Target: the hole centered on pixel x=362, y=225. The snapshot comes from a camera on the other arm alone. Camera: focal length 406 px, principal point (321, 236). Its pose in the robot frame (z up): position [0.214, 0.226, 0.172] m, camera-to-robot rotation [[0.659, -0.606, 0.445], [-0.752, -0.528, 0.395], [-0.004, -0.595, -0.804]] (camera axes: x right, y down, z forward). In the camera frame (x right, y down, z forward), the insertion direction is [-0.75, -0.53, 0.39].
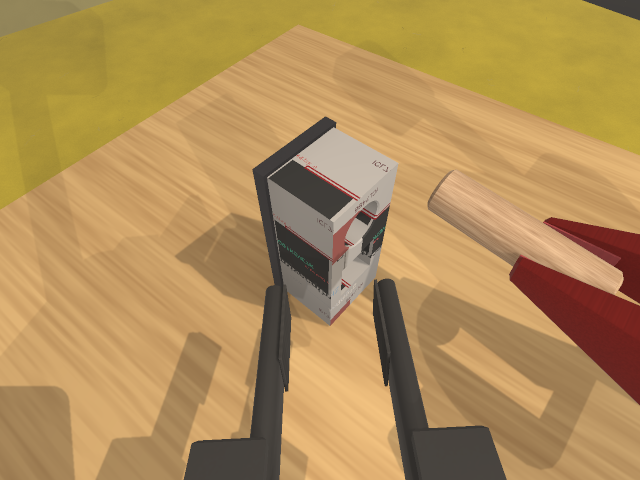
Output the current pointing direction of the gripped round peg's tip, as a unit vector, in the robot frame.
[0.00, 1.00, 0.09]

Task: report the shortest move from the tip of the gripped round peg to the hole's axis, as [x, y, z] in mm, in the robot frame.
[-31.0, 0.0, -3.0]

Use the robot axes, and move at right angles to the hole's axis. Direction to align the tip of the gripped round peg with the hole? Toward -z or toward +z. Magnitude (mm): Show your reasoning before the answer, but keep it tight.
Move toward the bottom of the picture ≈ 25.9 mm, along [-0.77, 0.00, -0.63]
Move further from the camera ≈ -17.3 mm, along [0.63, 0.00, -0.77]
z: 25.9 × -0.63 + -17.3 × -0.77 = -3.0 mm
Answer: 3.0 mm -z

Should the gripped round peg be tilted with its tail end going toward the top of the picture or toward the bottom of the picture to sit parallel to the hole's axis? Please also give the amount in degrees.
3° up

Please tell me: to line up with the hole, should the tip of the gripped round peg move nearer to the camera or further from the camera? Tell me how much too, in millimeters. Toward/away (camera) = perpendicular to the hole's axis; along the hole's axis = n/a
17.3 mm nearer

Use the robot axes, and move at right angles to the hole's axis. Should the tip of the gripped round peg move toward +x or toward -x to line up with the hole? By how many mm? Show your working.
Move toward the bottom of the picture ≈ 25.9 mm, along [-0.77, 0.00, -0.63]
Move further from the camera ≈ -17.3 mm, along [0.63, 0.00, -0.77]
x: 25.9 × -0.77 + -17.3 × 0.63 = -30.8 mm
Answer: 30.8 mm -x

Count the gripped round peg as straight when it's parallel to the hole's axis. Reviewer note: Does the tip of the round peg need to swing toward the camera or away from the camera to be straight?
The tip needs to swing 4° away from the camera.

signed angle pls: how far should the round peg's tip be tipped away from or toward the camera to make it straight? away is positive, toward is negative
+4°
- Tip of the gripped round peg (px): (439, 188)
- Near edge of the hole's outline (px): (352, 222)
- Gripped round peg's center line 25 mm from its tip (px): (499, 226)
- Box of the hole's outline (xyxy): [345, 201, 378, 247]
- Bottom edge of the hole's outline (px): (348, 247)
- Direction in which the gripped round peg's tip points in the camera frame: [-0.75, -0.58, 0.32]
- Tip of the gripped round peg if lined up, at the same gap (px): (390, 243)
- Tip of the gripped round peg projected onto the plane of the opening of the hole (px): (412, 172)
